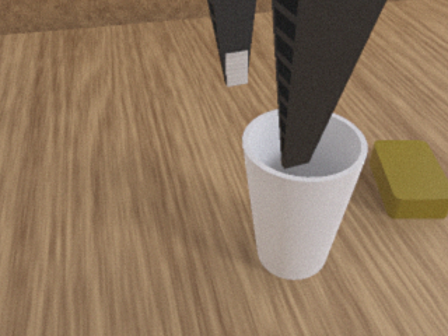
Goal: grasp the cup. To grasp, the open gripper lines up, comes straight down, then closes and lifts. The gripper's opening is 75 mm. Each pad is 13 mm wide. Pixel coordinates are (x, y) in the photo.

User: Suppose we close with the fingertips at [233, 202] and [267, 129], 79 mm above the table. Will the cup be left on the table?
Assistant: Yes
